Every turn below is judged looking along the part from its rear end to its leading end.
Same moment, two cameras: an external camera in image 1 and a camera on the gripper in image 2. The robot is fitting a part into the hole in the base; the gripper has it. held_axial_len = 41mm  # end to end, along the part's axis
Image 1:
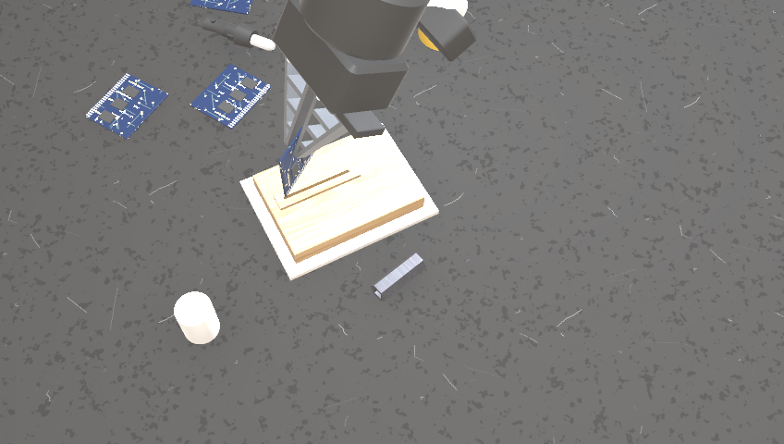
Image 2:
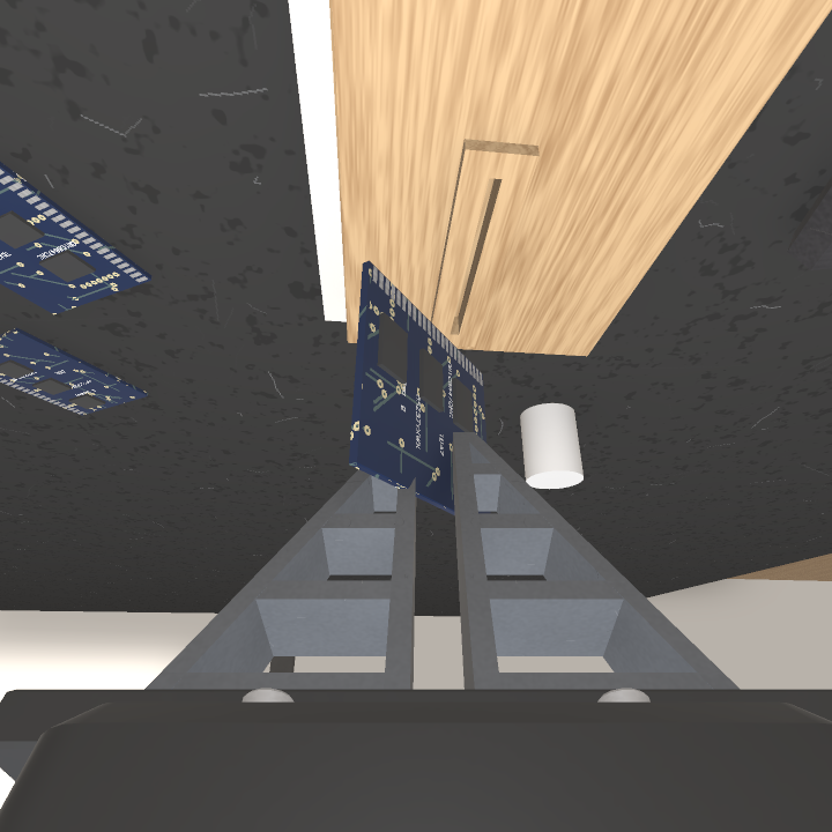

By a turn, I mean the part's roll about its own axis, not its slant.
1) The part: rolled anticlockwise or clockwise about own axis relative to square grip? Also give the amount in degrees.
Anticlockwise, 31 deg
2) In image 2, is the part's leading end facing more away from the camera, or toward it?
Away
